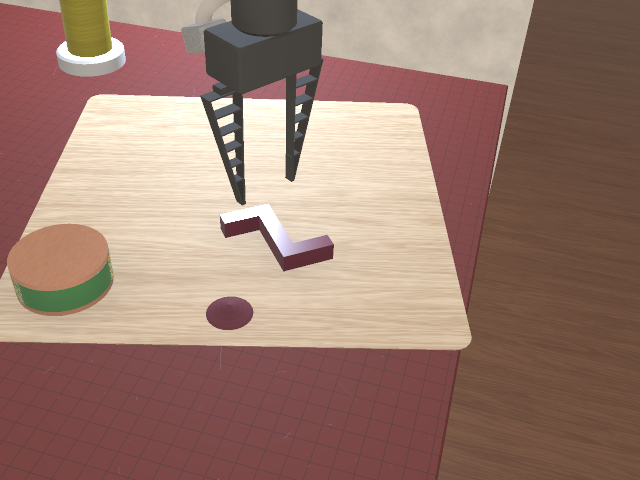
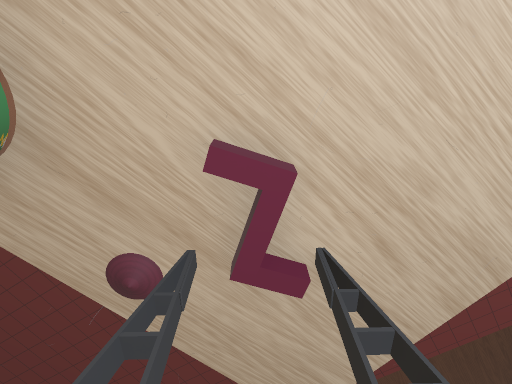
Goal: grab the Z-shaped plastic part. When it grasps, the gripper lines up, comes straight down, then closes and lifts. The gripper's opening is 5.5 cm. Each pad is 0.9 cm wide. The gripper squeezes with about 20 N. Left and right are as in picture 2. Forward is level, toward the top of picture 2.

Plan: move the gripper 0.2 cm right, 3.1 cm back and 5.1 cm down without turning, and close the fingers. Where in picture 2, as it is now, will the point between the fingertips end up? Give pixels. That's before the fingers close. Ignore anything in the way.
(257, 251)

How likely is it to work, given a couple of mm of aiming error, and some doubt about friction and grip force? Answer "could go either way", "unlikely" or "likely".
likely

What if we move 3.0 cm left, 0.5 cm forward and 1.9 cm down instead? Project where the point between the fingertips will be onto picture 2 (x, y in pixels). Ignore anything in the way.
(198, 227)

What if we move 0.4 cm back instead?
(255, 263)

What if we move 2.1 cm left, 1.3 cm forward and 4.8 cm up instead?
(184, 317)
